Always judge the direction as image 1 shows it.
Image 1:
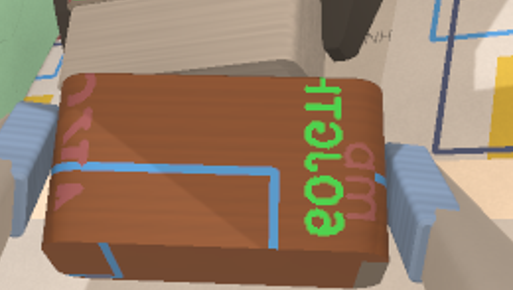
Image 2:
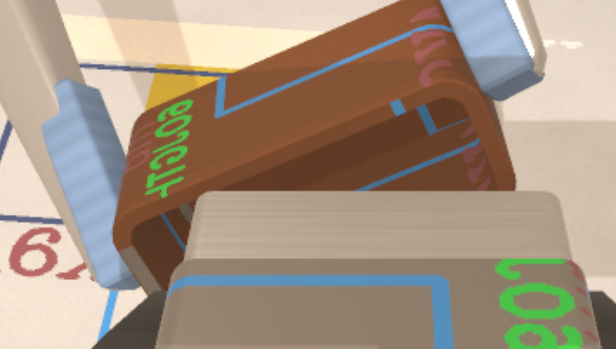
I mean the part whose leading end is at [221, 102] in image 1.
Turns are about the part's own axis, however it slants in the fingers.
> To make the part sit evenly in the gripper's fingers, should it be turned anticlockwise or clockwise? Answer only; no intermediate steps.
clockwise
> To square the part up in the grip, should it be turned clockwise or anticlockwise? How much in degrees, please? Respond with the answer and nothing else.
7 degrees clockwise
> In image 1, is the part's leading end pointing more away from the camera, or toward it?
away
